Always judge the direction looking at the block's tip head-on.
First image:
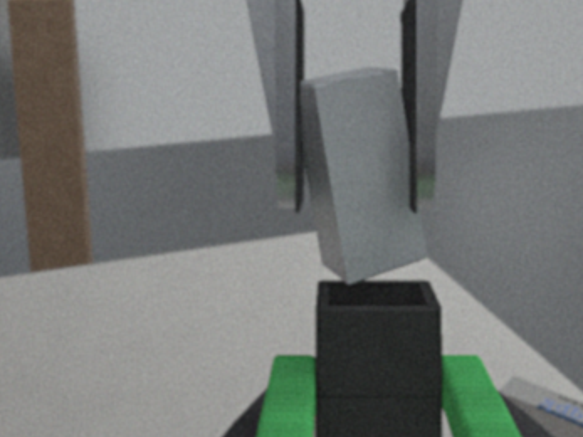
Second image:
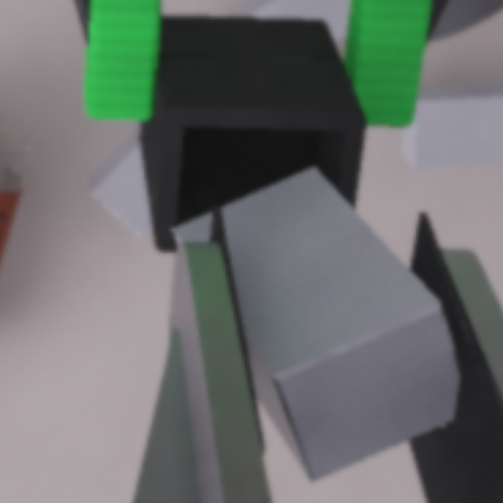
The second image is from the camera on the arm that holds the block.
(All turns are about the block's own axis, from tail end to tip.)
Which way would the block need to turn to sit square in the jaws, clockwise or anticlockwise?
anticlockwise
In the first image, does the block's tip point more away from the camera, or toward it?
away
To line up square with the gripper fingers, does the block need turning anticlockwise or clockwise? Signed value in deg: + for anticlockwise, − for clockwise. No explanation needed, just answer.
23
